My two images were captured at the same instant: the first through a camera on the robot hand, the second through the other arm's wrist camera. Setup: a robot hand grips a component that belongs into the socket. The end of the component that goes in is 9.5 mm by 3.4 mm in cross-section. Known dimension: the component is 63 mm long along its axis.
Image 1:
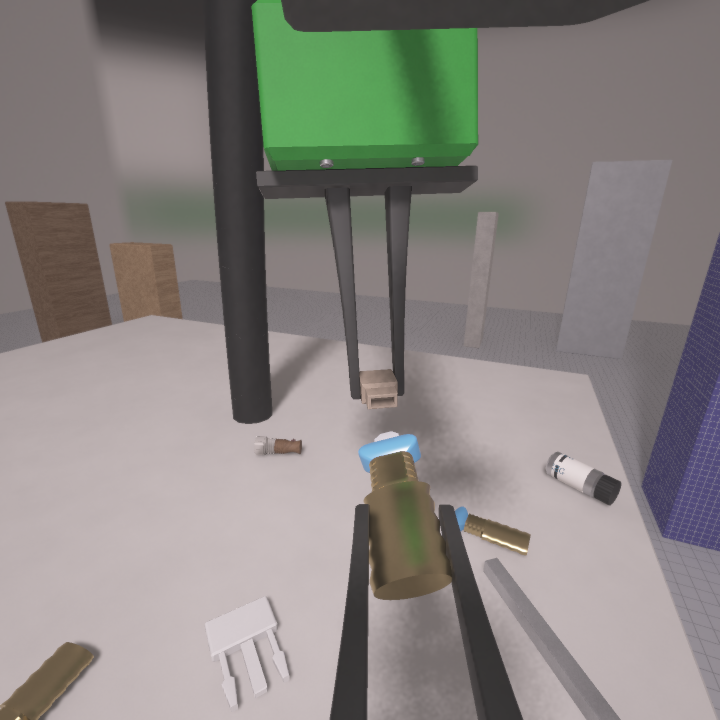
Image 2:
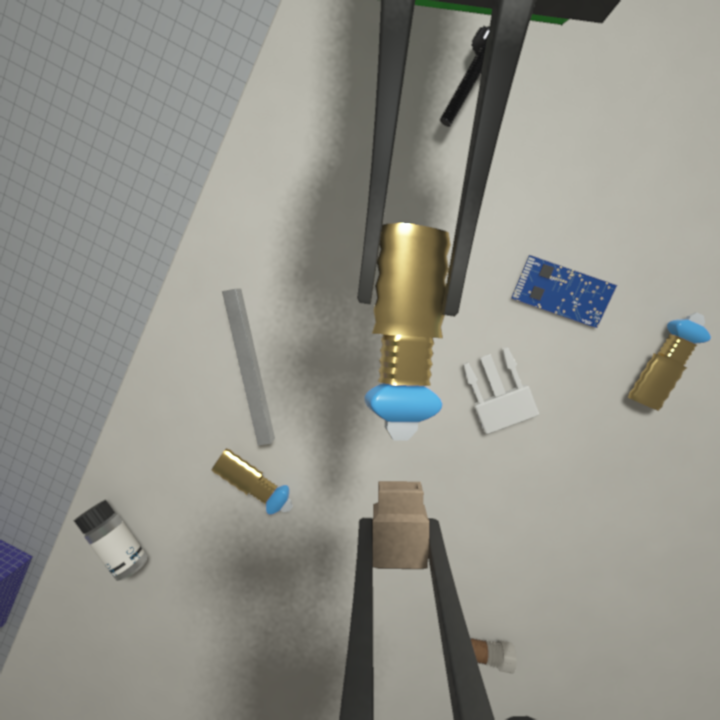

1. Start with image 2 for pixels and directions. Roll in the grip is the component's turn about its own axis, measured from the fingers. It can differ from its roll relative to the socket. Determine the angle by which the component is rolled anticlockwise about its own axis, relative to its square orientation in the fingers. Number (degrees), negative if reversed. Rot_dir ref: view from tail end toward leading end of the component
14.1
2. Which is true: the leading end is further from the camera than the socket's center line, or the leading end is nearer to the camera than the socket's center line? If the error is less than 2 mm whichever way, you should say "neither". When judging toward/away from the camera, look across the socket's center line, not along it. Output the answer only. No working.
Further
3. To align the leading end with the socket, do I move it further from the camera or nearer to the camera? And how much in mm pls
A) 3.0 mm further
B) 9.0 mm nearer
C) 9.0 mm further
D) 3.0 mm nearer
B
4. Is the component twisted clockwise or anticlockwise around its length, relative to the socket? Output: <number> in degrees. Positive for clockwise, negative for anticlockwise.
-14.1
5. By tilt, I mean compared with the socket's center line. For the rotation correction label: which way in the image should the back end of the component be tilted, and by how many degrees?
Left, 3.4°
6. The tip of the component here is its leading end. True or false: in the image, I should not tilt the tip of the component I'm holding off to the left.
True
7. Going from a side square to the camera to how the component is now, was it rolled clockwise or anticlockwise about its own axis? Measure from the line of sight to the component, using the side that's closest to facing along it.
Anticlockwise
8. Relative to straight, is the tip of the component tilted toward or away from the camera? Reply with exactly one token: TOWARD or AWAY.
TOWARD
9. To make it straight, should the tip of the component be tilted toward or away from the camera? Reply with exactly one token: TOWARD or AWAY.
AWAY
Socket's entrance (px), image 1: (382, 401)
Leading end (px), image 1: (386, 434)
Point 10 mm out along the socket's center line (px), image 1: (387, 413)
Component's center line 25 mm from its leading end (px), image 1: (394, 479)
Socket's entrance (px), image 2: (400, 485)
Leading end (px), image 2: (399, 439)
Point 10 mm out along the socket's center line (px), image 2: (400, 452)
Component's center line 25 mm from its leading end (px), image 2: (406, 357)
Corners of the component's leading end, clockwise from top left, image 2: (392, 439), (406, 439), (407, 440), (393, 440)
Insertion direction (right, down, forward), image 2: [0.00, 0.99, 0.16]
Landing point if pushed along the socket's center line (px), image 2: (399, 471)
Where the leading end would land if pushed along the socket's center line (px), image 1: (382, 421)
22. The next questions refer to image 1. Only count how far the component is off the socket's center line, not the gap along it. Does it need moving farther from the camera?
No.
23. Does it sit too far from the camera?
Yes.
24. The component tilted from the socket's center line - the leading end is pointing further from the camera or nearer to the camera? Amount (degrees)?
4.4° nearer
